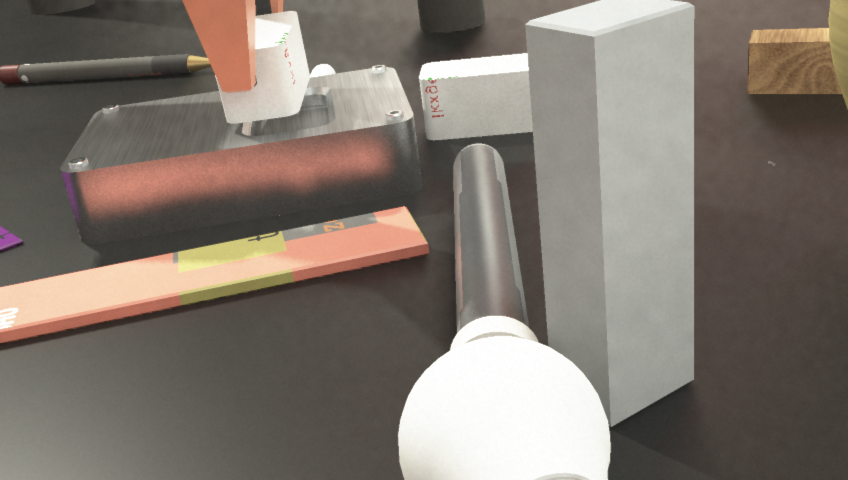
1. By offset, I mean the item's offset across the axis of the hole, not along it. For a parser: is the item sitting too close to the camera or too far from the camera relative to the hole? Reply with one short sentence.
It is too far from the camera.

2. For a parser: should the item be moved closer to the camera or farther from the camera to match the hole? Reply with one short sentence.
It should be moved closer to the camera.

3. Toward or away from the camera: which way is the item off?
Away from the camera

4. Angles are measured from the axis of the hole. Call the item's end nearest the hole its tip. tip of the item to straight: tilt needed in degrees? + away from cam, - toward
-3°

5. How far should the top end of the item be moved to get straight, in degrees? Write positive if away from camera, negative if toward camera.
+3°

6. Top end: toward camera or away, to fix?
away

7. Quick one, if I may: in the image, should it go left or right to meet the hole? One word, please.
right

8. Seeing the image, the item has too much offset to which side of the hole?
The left

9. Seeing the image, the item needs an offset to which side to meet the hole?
The right

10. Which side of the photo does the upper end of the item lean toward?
The left.

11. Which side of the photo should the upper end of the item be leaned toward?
The right.
